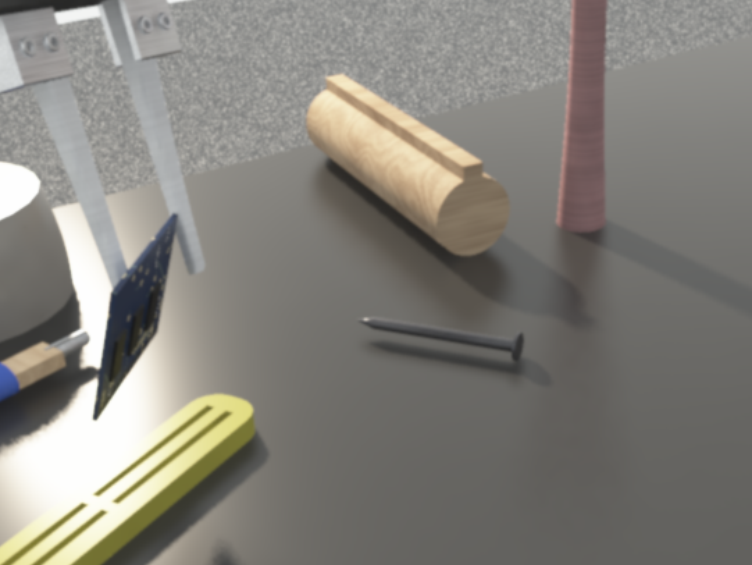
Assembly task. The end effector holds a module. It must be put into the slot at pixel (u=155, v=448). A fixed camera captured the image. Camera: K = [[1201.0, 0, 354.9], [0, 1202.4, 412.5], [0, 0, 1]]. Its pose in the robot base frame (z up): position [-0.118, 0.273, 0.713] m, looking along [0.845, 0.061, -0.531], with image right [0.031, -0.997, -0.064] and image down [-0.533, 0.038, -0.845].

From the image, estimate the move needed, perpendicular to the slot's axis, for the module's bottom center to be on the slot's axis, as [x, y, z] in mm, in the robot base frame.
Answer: [-0.2, -4.4, 0.0]
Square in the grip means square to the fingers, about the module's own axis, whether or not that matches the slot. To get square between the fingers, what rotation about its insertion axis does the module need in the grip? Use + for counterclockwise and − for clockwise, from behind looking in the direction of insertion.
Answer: -22°
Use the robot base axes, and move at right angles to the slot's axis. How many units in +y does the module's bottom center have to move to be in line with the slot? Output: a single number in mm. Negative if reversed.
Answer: -4
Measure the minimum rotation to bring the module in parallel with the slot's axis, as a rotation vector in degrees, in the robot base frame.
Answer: [-18, 2, 0]
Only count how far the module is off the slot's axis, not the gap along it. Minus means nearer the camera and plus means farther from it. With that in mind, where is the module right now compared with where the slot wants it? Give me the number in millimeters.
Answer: +1 mm
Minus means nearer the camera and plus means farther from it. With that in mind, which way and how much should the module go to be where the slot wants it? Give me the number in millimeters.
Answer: -1 mm
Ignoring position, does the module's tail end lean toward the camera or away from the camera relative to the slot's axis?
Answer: toward
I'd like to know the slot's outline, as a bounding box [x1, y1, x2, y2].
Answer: [90, 404, 214, 497]
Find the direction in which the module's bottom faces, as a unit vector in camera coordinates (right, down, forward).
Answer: [-0.24, 0.80, 0.55]
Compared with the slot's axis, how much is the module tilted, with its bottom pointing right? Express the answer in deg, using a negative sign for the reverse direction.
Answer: -16
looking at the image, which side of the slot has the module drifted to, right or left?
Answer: left
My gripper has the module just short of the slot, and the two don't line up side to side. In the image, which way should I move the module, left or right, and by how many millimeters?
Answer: Right, 4 mm
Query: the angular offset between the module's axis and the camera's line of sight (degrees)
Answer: 56°
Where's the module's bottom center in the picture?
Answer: (126, 373)
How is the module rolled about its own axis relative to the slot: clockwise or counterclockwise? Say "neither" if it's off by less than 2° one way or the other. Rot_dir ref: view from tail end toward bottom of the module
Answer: counterclockwise
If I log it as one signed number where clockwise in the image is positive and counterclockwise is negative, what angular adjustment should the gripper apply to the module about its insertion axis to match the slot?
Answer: 22°
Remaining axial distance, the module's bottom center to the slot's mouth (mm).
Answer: 25 mm
